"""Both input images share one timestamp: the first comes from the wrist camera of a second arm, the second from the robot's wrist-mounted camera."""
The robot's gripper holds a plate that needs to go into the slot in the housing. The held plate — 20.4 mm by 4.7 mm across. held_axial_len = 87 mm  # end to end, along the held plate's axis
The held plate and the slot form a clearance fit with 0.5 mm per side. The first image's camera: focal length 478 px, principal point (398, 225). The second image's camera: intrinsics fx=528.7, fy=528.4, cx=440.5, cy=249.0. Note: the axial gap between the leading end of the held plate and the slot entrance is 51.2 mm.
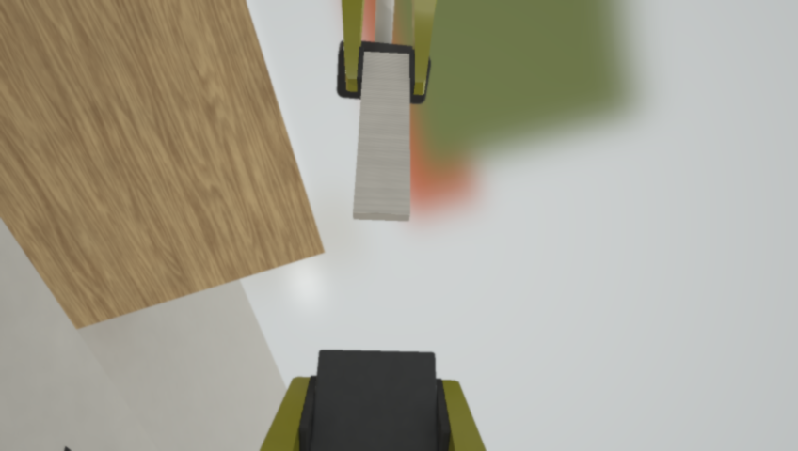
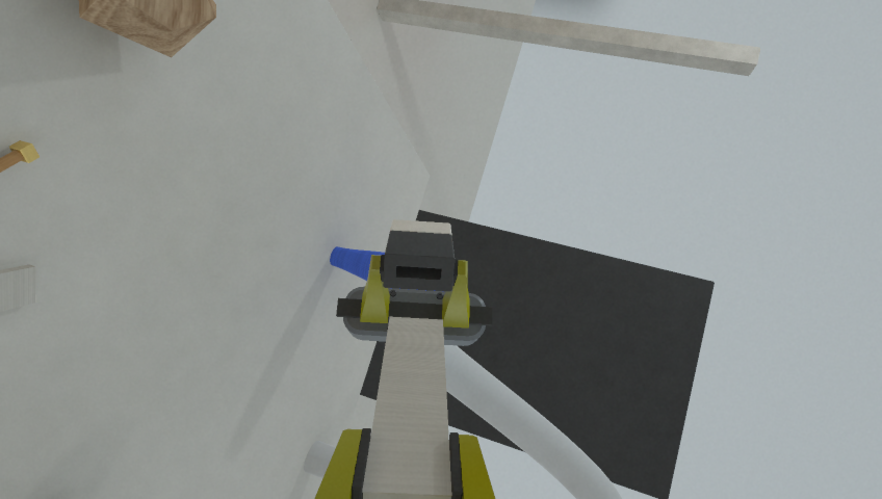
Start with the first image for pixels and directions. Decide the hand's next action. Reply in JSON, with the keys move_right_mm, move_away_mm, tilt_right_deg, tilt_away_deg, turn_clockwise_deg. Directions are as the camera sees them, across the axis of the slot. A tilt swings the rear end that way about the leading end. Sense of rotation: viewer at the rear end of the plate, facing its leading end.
{"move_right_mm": 0.0, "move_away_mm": 0.0, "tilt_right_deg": 0, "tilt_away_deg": 0, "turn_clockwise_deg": 0}
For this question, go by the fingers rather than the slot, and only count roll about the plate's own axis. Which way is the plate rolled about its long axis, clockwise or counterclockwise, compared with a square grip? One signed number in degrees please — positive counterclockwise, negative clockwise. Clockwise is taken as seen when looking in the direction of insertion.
0
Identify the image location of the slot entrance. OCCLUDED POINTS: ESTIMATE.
(377, 359)
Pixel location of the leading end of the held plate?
(381, 217)
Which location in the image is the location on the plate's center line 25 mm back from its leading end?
(383, 163)
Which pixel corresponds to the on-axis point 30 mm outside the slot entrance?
(379, 270)
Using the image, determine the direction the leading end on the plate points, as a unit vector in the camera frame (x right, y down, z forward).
[-0.01, 0.85, -0.53]
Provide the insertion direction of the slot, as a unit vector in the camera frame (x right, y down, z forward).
[-0.01, 0.85, -0.53]
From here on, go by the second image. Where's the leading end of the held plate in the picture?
(416, 323)
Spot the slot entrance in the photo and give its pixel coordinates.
(418, 273)
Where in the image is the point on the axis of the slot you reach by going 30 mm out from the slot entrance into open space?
(417, 299)
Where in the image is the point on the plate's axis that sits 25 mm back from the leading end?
(414, 357)
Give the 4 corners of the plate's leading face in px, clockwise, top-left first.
(389, 316), (442, 319), (442, 330), (389, 327)
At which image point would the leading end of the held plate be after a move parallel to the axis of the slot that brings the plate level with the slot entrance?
(418, 273)
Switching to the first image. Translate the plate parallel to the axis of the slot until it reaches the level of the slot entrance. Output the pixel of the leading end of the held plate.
(377, 359)
